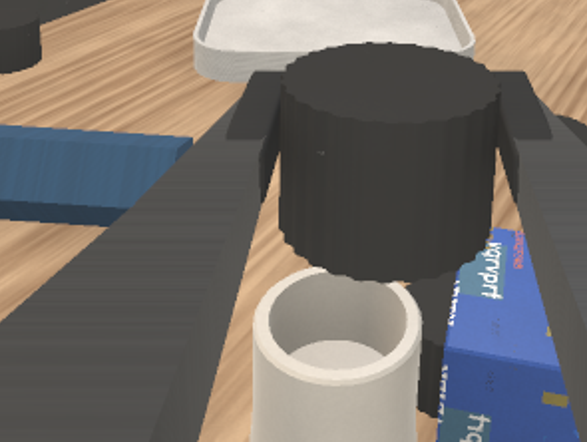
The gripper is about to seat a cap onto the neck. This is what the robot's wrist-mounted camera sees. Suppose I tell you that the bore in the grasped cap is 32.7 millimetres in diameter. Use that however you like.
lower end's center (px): x=384, y=219
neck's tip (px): x=338, y=316
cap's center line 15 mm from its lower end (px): x=388, y=139
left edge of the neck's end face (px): x=257, y=313
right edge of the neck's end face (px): x=419, y=319
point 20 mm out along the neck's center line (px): x=342, y=225
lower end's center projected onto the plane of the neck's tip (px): x=377, y=342
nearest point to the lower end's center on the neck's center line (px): x=343, y=197
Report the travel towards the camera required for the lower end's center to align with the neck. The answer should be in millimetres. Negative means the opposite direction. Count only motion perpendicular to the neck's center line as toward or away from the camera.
-6.2
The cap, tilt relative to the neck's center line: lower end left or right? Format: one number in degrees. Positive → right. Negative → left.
+1
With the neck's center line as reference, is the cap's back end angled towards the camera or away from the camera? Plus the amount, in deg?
4° away
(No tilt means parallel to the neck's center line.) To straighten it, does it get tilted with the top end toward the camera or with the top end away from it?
Top toward
